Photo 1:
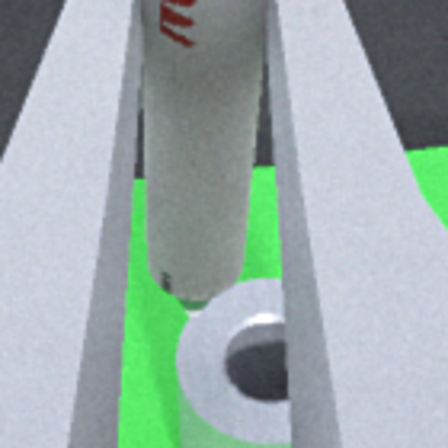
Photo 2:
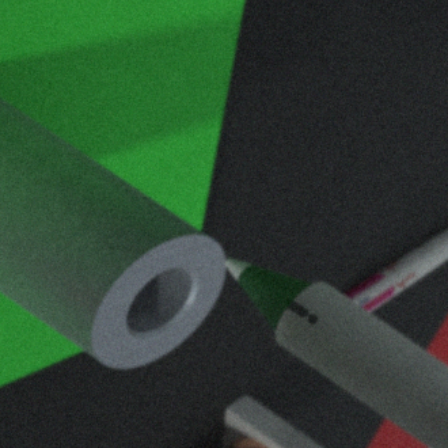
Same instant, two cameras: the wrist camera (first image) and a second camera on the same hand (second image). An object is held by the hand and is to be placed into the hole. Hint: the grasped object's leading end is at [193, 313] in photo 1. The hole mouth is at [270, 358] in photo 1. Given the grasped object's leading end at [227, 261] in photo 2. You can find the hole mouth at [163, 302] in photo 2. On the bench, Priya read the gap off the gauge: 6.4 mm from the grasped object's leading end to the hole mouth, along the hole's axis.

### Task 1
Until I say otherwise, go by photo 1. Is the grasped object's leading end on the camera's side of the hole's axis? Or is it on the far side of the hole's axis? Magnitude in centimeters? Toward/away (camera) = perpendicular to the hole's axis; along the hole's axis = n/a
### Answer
far side, 0.46 cm

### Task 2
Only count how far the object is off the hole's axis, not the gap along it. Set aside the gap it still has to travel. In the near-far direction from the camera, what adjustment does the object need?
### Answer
Move it nearer the camera.

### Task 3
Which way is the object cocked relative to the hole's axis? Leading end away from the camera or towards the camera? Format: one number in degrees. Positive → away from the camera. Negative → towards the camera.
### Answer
-1

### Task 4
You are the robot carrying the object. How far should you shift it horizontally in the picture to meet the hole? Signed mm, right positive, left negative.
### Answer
+12.4 mm

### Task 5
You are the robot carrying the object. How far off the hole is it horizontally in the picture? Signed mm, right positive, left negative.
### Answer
-12.4 mm

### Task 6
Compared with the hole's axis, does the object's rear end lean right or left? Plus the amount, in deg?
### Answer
right, 1 degree

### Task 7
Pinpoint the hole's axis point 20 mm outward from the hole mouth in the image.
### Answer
[276, 303]

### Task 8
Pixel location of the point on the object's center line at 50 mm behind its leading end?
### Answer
[200, 131]

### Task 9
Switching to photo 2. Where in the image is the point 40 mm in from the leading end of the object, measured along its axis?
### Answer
[400, 380]

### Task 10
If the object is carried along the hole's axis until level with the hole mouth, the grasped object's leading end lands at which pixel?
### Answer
[200, 243]

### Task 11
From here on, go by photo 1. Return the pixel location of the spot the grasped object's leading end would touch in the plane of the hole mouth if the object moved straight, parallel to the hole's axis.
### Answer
[193, 330]
